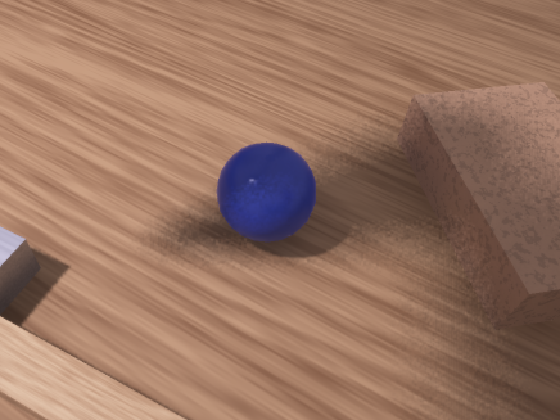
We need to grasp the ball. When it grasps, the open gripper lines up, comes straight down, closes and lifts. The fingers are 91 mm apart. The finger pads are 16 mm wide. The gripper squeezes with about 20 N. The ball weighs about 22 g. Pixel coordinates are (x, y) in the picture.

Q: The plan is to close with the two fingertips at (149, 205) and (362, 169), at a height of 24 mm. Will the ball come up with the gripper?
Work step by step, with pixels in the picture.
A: Way in: clear.
The fingers overlap it by 17 mm from their tips.
Width at the pads: 39 mm
Once gripped, the pads press on it about 10° from head-on.
Weight: about 22 g
Center of mass: (266, 191), 1 mm horizontally from the middle of where it's gripped
The pads can hold that.
Answer: Yes
